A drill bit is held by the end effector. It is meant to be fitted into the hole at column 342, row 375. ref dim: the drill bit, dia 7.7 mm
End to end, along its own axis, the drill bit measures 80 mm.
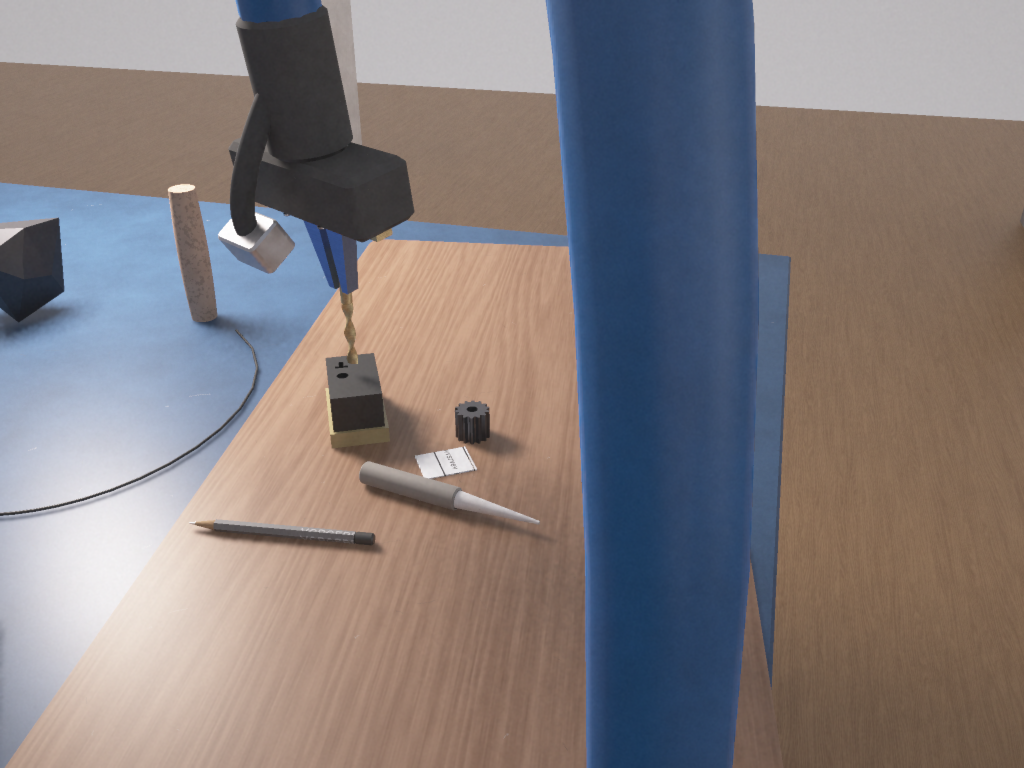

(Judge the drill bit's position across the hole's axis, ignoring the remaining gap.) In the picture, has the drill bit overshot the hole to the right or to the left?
It has overshot to the right.
